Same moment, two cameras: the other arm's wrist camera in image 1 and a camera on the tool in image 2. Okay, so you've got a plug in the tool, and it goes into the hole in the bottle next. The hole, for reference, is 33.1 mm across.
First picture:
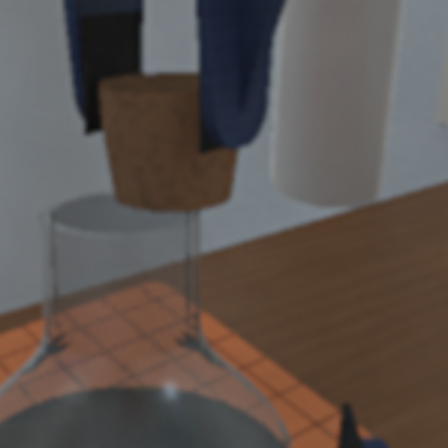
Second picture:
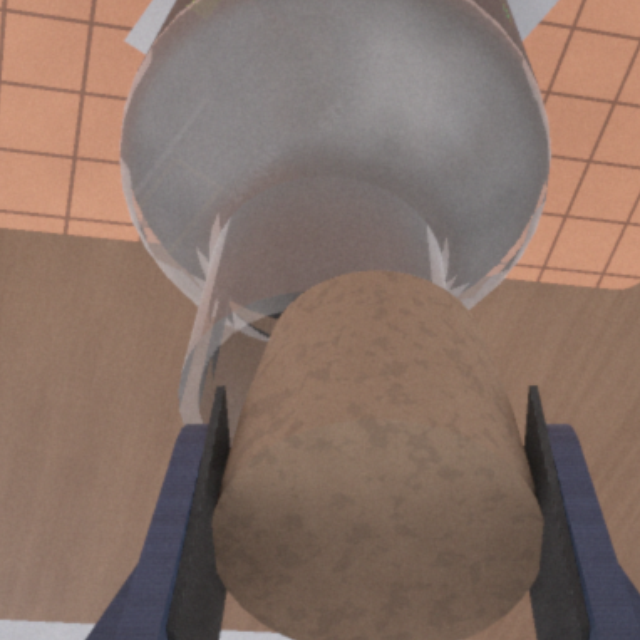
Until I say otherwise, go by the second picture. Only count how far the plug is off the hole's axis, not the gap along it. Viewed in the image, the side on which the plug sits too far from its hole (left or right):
Right

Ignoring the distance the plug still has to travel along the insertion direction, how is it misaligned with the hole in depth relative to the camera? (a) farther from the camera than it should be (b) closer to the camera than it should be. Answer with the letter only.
b

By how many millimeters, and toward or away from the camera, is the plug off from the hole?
10.8 mm toward the camera.

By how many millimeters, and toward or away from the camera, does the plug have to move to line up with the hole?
10.8 mm away from the camera.
